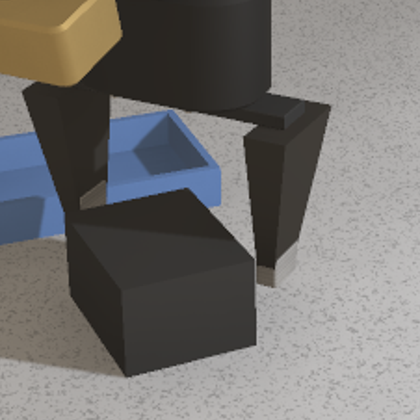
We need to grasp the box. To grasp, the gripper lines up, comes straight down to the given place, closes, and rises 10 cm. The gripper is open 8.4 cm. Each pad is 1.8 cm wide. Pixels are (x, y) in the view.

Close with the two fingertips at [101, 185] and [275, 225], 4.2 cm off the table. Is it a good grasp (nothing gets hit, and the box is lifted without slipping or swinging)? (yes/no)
no
